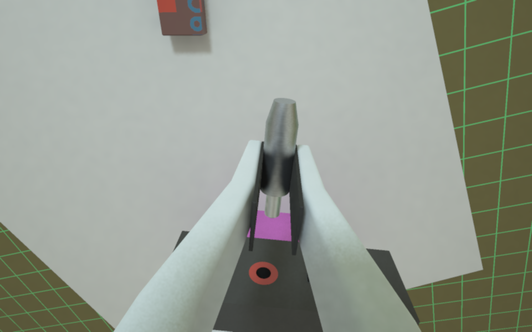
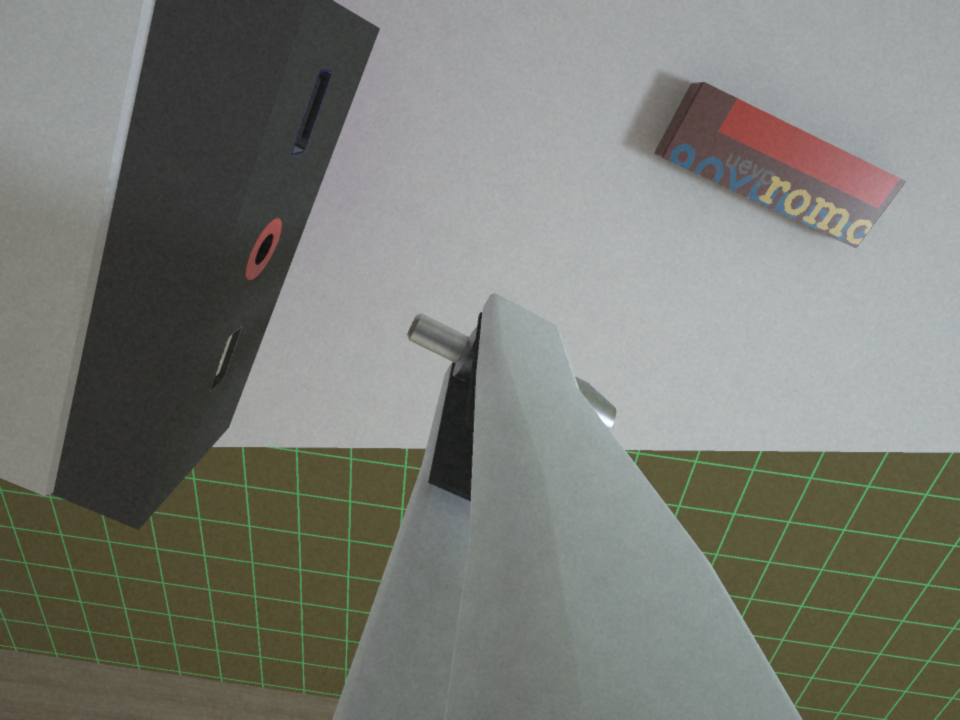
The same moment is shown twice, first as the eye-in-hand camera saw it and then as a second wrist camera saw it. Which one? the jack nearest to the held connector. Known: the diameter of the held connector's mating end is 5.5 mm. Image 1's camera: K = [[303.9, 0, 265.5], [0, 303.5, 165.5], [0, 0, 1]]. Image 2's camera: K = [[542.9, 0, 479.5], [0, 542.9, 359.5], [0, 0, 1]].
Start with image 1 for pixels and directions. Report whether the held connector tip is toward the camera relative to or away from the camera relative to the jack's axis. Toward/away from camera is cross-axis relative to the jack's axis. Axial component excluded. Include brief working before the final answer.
Image 1: tip at (271, 215), jack at (263, 272)
Image 2: tip at (411, 324), jack at (264, 249)
Let g be the gap along the axis, d the offset away from image 1's camera, and s the offset to the right in image 1
s ≈ 0.7 mm
In image 1 it looks 19.9 mm out along the axis: 0.68 g + 0.74 d = 19.9
In image 2 it looks 27.3 mm out along the axis: 0.96 g + 0.25 d + 0.1 s = 27.3
Solving: g = 28.1 mm, d = 1.1 mm
So: Away
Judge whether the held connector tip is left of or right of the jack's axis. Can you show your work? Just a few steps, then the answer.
Tip at (271, 215), jack at (263, 272)
Gap along the axis ≈ 27.9 mm
Pushed straight in, it lands at (265, 270)
Its miss has a component of 1.7 px right
Scale that way ≈ 2.49 px/mm
Offset = 1.7 / 2.49 = 0.7 mm
So: Right
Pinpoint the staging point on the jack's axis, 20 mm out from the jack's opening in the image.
(267, 234)
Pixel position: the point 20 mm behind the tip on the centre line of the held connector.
(277, 165)
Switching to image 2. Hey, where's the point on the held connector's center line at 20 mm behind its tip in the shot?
(507, 372)
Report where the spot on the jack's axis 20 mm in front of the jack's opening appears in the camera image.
(371, 303)
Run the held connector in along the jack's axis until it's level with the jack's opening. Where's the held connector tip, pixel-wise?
(266, 250)
